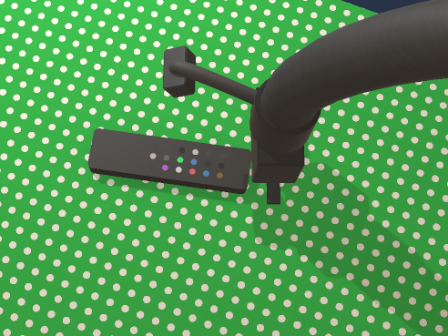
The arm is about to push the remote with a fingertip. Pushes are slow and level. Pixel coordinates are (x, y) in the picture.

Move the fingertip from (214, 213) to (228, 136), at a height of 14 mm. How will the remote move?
It slides, and turns counterclockwise by about 35° (seen from above).

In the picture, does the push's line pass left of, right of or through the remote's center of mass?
Right of it

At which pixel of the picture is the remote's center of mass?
(170, 161)

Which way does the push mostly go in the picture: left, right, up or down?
up
